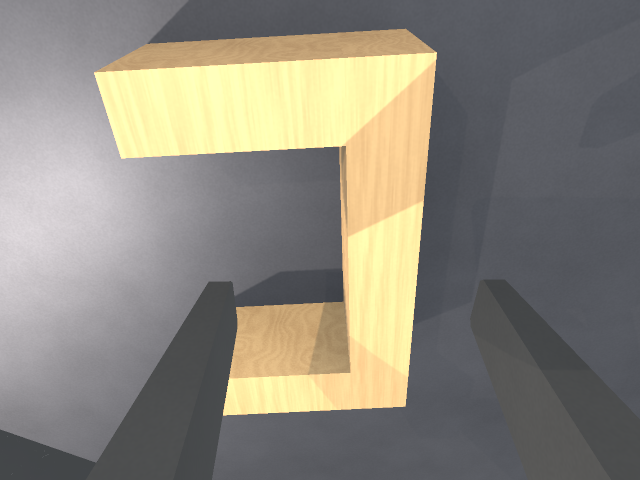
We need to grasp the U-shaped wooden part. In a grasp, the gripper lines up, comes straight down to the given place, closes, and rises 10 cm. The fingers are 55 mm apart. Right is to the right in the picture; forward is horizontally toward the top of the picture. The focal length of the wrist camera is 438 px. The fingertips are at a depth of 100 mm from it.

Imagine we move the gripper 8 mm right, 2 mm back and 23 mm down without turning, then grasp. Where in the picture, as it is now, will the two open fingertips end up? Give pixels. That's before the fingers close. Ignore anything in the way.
[278, 250] and [477, 249]

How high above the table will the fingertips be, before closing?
21 mm

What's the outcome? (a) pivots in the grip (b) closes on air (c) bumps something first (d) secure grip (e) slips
d

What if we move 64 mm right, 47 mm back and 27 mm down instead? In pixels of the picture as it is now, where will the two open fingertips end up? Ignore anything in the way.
[448, 351] and [607, 349]

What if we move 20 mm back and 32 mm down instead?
[256, 283] and [430, 282]
